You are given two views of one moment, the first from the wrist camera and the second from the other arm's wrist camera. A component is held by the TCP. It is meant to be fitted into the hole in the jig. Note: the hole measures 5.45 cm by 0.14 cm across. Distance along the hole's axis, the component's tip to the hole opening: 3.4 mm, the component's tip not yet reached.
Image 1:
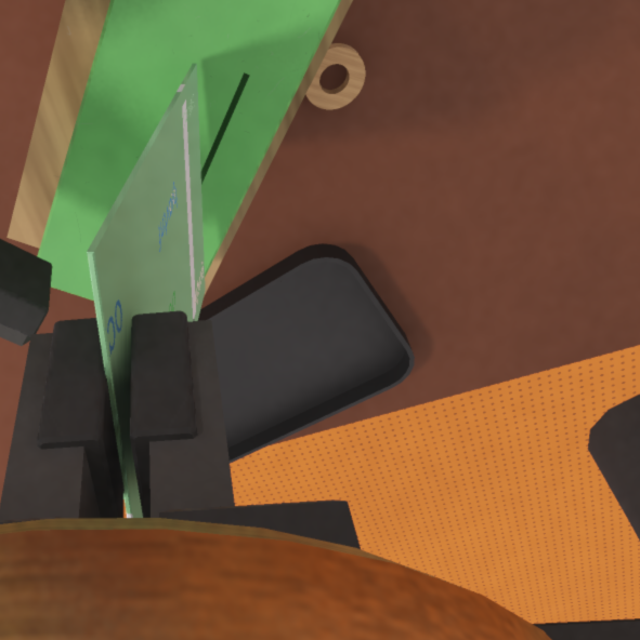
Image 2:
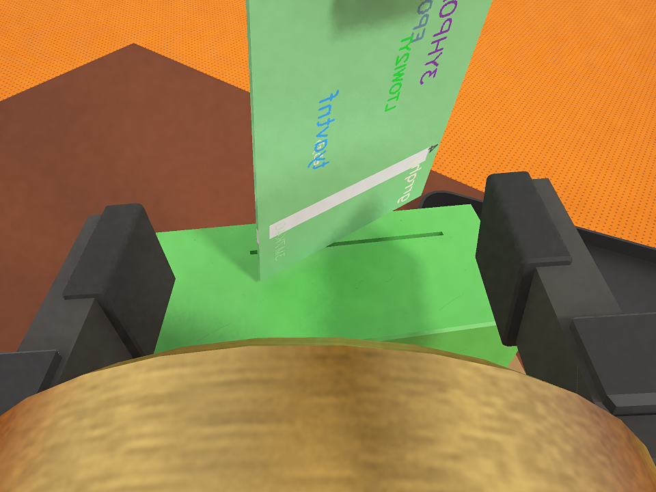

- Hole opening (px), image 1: (197, 187)
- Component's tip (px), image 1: (199, 188)
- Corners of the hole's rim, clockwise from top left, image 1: (242, 76), (248, 79), (161, 276), (156, 274)
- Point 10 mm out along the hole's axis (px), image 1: (197, 206)
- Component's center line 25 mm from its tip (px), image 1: (183, 235)
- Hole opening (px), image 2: (349, 242)
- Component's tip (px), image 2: (345, 234)
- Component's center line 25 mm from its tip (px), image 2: (358, 170)
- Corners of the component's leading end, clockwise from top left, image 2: (263, 277), (415, 195), (417, 197), (265, 279)
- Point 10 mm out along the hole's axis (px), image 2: (353, 216)
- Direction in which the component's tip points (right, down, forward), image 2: [-0.08, 0.58, 0.81]
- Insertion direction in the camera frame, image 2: [-0.06, 0.69, 0.72]
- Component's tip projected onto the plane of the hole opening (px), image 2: (344, 243)
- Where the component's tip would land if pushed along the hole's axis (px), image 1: (199, 181)

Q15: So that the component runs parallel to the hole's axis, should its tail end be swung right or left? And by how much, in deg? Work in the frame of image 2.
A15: 2° left

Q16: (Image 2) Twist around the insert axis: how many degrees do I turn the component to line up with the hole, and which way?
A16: 25°, clockwise

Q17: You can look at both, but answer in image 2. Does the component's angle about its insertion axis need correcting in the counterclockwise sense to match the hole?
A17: No.

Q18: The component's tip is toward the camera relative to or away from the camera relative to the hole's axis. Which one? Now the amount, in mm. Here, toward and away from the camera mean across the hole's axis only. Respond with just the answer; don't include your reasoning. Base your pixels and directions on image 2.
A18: 0.5 mm toward

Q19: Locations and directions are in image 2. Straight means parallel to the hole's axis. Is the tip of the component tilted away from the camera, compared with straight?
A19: Yes

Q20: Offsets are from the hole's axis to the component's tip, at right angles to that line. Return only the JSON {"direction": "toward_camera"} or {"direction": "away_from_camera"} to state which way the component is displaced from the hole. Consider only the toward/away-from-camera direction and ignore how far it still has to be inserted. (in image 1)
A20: {"direction": "toward_camera"}

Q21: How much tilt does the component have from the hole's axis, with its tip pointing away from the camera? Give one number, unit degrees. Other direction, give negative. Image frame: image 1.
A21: 3

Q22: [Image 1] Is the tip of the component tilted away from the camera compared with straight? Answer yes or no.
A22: yes
